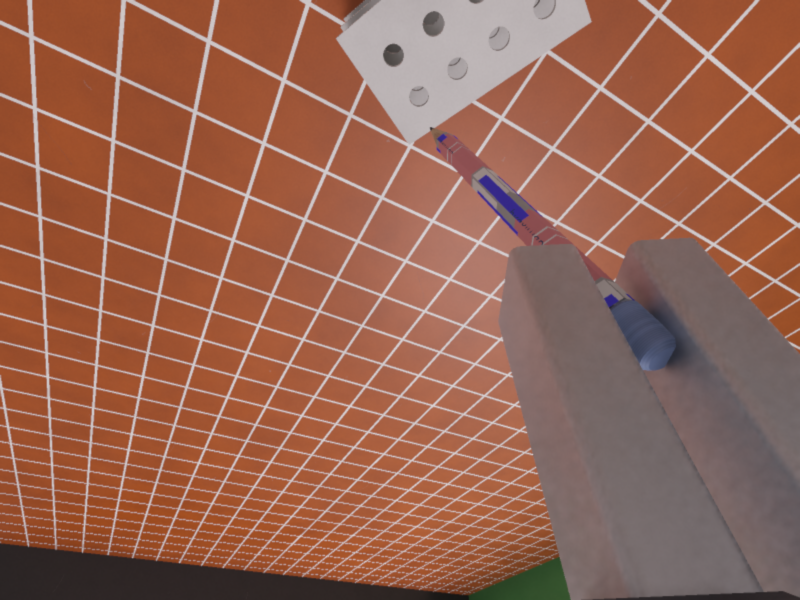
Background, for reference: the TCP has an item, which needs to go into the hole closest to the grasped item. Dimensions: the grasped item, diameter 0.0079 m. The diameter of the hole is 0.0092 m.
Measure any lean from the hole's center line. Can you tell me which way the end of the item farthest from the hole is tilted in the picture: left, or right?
Right

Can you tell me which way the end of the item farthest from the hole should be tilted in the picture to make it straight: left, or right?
Left

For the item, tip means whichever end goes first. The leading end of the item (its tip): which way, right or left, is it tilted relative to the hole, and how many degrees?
Left, 15.1°

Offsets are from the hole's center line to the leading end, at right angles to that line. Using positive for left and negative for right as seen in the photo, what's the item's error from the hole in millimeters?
-2.6 mm

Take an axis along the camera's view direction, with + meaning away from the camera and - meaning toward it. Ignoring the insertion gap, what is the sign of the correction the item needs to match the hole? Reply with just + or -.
+

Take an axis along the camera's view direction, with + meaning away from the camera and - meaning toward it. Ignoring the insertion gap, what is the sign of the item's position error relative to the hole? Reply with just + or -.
-
